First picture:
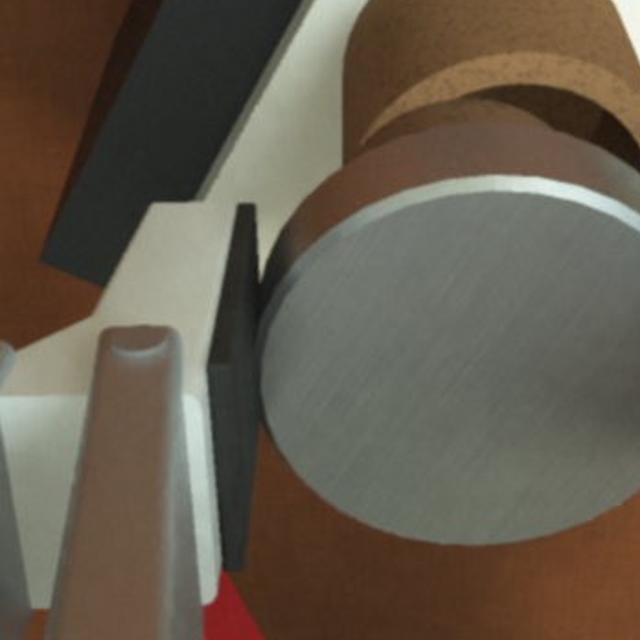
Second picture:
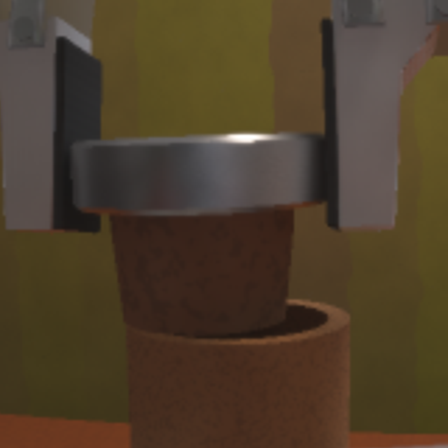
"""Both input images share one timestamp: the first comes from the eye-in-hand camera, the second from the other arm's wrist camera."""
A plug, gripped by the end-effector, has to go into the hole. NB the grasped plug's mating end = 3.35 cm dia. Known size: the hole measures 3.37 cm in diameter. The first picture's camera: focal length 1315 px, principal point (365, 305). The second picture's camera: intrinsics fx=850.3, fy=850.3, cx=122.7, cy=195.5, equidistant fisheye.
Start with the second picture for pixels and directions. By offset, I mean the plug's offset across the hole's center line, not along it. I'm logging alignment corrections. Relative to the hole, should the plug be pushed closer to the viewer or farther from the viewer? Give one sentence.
It should be pushed closer to the viewer.
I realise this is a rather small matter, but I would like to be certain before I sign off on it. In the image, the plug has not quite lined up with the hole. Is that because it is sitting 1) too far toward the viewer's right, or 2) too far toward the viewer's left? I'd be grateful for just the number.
2
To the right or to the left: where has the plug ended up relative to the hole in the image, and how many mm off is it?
To the left, 6.1 mm
